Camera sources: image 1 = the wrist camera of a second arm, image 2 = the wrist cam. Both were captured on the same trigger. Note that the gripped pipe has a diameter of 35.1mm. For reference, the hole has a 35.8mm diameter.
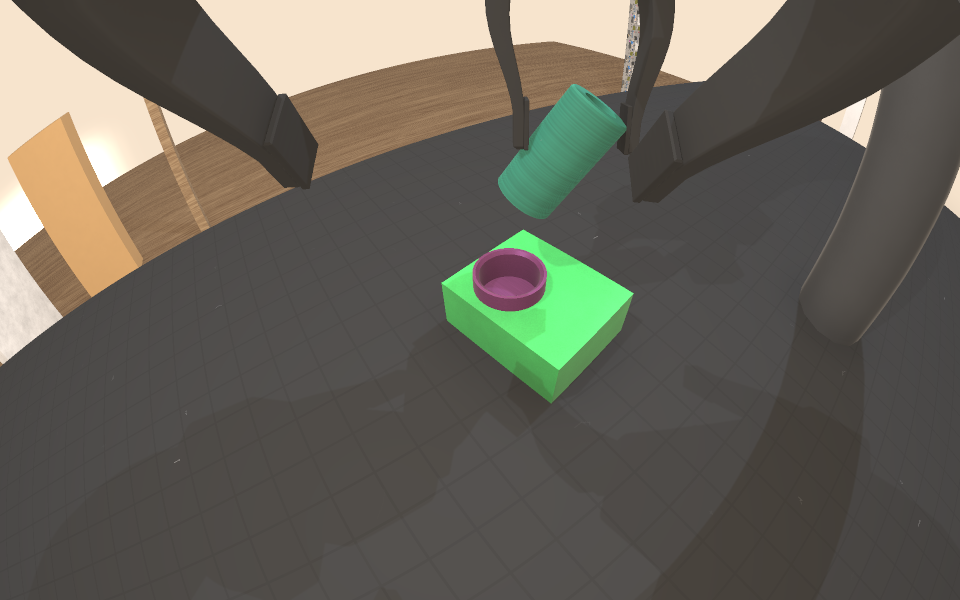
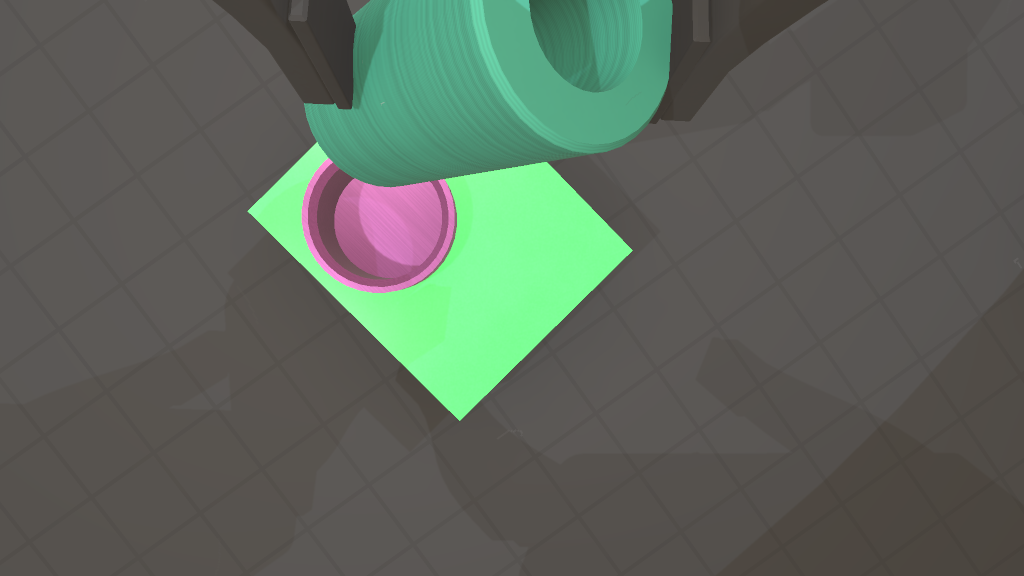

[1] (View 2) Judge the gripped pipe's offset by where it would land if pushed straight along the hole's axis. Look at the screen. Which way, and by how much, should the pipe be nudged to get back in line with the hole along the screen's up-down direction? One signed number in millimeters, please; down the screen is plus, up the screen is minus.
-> +21.3 mm
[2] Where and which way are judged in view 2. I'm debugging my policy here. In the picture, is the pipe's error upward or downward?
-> Upward
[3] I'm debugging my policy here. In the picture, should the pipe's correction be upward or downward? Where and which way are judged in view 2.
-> Downward
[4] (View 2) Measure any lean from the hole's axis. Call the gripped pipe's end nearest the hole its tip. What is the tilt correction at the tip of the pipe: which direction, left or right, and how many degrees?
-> Right, 33°
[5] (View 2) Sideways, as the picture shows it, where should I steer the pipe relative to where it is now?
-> Further left
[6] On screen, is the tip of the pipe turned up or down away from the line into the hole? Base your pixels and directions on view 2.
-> up
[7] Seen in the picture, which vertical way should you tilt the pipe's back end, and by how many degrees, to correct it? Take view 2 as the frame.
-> Up, 2°
